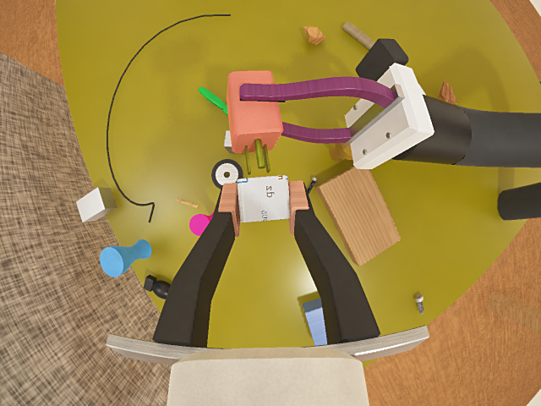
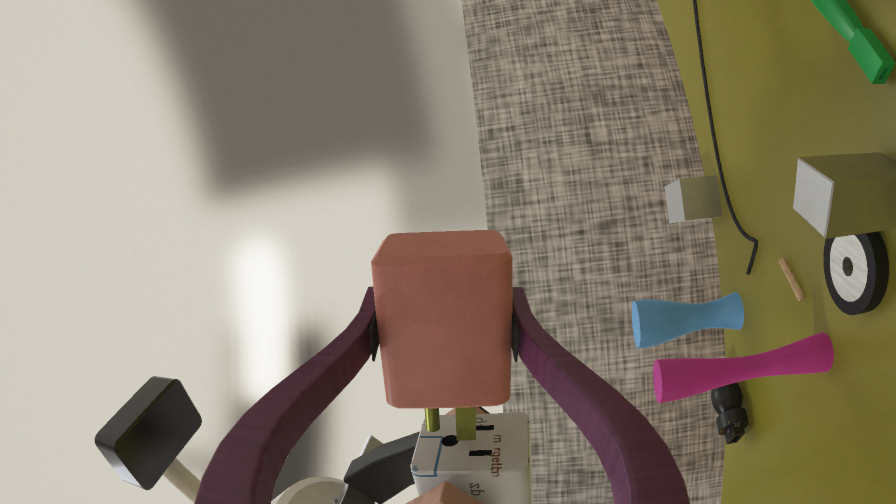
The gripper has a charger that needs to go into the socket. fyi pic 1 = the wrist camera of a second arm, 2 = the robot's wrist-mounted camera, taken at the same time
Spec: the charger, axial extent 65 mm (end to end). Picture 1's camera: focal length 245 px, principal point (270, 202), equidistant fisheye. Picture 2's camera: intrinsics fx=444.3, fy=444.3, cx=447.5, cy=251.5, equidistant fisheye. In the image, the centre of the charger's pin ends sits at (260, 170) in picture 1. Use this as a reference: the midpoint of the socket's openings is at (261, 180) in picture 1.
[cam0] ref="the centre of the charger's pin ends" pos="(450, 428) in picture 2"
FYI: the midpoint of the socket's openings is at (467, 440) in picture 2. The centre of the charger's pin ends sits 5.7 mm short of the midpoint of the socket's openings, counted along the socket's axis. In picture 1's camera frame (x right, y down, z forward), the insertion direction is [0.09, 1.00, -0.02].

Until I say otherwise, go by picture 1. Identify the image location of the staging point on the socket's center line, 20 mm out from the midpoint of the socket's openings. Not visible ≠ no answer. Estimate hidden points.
(258, 150)
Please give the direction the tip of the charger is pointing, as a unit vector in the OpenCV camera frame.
[0.15, 0.98, -0.11]
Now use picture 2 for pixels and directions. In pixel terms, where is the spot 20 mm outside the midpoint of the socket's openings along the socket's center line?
(459, 395)
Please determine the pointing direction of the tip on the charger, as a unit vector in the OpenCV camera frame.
[0.04, 0.96, 0.28]
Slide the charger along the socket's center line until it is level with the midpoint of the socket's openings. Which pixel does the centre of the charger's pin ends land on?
(452, 440)
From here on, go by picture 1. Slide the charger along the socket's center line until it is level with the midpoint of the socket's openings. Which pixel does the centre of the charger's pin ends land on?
(261, 179)
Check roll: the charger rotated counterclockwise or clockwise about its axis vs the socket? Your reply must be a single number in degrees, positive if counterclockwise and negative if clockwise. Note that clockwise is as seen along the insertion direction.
8
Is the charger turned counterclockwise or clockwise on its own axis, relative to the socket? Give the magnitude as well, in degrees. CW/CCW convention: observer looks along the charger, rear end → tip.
counterclockwise, 8°
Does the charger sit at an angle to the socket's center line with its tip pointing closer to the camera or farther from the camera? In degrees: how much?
closer, 5°
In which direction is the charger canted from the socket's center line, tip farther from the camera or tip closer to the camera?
closer
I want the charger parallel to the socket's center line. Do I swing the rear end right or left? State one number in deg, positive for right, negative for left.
4
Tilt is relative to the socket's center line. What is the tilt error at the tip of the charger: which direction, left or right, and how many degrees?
Right, 4°
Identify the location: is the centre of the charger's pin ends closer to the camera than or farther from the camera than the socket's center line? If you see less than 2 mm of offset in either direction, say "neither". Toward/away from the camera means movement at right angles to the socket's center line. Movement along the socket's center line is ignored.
closer
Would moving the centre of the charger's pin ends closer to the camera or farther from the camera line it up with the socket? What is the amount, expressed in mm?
farther, 5.0 mm
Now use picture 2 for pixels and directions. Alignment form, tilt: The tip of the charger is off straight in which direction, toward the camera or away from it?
The tip is off straight by 2° toward the camera.
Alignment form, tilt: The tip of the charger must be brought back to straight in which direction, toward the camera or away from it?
The tip must be brought back 2° away from the camera.
